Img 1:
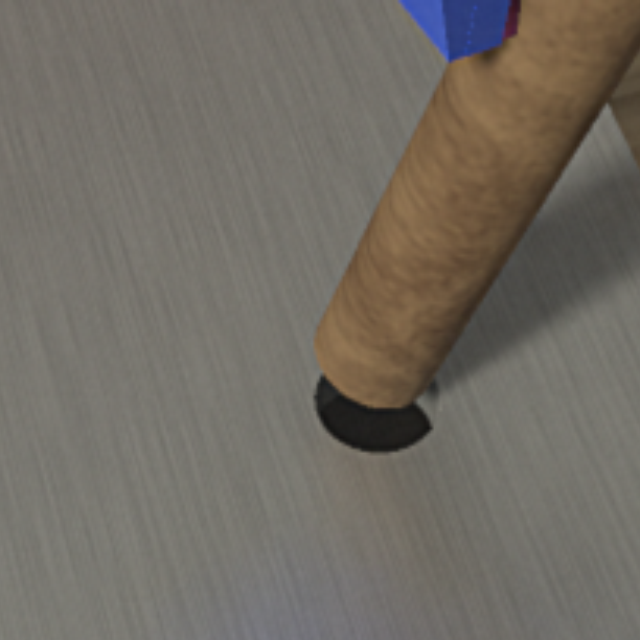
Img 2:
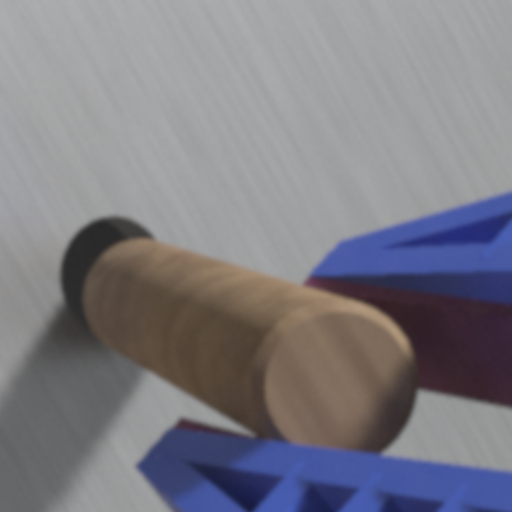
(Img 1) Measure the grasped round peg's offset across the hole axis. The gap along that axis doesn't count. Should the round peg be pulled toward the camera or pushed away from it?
pulled
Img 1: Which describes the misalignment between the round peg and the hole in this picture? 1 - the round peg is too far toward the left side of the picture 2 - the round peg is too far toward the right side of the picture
1
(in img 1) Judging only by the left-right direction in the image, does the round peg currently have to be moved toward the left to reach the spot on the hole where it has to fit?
No
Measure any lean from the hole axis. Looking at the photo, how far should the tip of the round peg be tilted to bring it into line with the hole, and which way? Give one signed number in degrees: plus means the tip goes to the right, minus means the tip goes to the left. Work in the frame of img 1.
16°
